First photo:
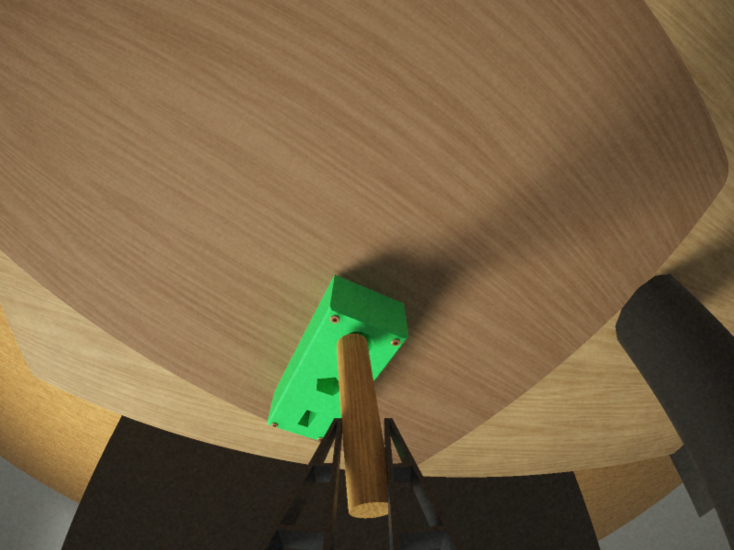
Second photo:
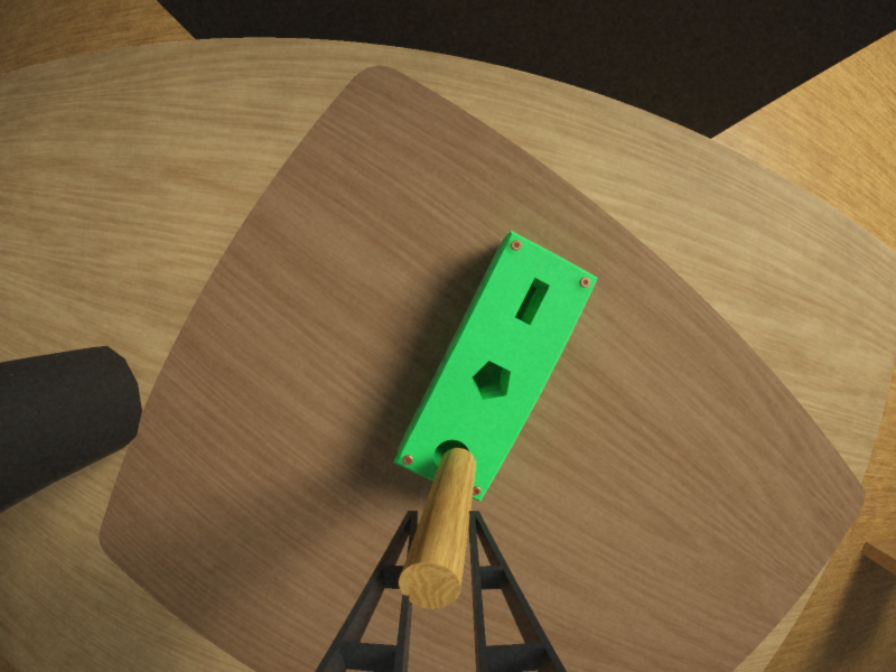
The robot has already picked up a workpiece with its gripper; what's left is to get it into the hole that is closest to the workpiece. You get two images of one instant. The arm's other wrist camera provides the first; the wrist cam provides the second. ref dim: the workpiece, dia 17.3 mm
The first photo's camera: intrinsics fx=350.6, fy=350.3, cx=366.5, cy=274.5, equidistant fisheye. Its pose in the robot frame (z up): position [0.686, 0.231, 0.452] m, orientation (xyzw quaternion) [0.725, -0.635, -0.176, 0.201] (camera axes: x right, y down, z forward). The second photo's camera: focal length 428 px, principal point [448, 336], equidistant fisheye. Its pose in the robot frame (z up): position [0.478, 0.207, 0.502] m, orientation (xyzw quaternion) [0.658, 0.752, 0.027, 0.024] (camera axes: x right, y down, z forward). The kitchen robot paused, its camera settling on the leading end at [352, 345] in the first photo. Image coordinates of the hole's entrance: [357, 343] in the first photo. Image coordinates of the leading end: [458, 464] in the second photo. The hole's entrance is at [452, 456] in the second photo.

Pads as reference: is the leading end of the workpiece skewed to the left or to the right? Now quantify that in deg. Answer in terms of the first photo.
6.0° left
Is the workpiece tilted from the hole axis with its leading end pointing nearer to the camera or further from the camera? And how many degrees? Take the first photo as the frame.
0.6° further
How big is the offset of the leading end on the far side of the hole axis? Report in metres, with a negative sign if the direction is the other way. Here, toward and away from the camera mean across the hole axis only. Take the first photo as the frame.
-0.002
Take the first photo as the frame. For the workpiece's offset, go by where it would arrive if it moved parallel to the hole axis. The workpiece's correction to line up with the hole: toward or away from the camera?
Away
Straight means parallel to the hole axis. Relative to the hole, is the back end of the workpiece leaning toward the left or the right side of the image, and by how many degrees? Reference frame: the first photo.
Toward the right side, 5.9 degrees
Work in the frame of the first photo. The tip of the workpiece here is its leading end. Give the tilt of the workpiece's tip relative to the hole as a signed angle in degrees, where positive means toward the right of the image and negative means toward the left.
-5.9°
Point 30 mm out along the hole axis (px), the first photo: [356, 382]
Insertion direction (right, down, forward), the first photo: [0.00, -0.51, 0.86]
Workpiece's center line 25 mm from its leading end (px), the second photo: [453, 485]
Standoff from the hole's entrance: 0.004 m
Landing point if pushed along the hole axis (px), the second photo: [457, 461]
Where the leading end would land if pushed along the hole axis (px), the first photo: [352, 340]
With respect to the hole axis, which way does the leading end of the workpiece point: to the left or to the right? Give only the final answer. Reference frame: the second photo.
Right
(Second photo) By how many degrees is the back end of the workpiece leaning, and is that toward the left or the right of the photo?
6.0°, toward the left.
